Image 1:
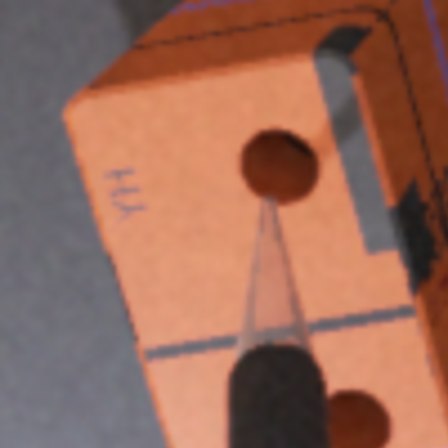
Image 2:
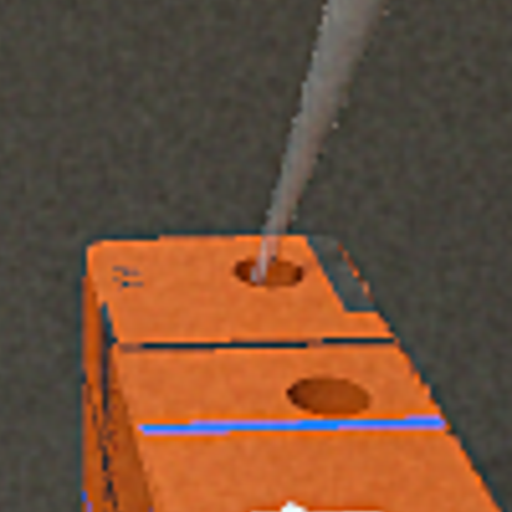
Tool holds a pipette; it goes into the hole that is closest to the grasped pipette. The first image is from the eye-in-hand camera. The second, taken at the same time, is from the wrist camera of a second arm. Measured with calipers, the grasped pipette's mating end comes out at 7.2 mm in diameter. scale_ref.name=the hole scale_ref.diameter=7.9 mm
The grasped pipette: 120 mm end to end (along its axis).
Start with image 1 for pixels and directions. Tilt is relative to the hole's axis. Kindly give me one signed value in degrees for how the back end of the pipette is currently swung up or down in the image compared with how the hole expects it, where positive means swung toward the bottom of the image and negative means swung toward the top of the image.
+1.7°

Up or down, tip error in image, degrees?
Up 1.7°

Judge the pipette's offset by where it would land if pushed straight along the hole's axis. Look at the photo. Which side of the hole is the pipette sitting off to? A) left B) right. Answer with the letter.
A

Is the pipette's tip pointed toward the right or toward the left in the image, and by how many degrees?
Toward the left, 14.7°

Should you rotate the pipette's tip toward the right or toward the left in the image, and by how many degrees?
Toward the right, 14.7°

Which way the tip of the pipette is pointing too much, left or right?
It points too much to the left.

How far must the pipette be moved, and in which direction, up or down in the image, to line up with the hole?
3.5 mm up
